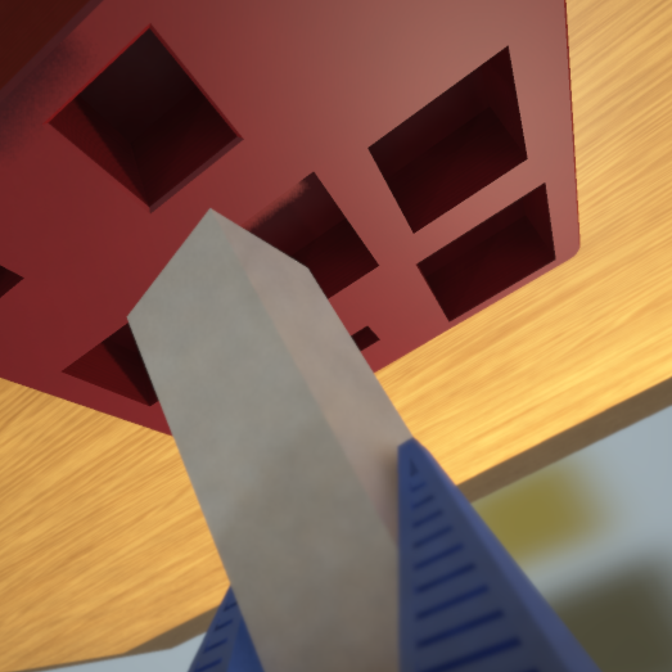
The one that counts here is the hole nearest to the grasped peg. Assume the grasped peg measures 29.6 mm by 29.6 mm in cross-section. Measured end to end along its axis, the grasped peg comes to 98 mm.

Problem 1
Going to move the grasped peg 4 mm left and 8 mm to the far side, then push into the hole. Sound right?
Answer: No. That move goes the wrong way. Tilt the grasped peg's tail end 6.1 deg left and 3.4 deg to the far side, pivoting on its leading end. Roll it 11.2 deg clockwise, as seen from its tail end. Shift the grasped peg 4 mm left and 8 mm to the near side. Then push it straight in.

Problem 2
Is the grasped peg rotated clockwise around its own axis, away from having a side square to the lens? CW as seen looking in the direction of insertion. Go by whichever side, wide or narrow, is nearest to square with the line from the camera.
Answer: No
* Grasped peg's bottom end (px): (221, 291)
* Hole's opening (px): (150, 132)
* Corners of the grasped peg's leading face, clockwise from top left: (210, 208), (307, 268), (230, 352), (126, 317)
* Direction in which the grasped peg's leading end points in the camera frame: [-0.43, -0.80, 0.42]
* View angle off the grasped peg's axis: 45.6 deg
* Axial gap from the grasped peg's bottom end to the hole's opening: 45 mm
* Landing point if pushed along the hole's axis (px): (176, 159)
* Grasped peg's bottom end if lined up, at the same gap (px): (194, 270)
